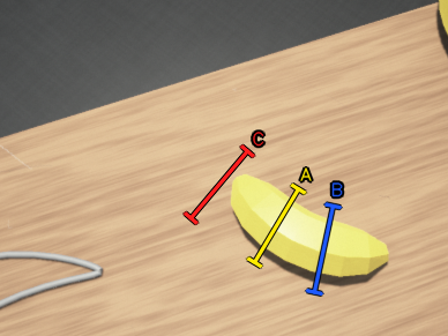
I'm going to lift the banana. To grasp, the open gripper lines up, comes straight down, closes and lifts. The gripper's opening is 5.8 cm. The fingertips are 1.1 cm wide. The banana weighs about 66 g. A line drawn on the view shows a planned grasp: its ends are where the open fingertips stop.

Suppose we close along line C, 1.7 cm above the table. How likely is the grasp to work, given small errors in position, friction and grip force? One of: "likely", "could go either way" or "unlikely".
unlikely
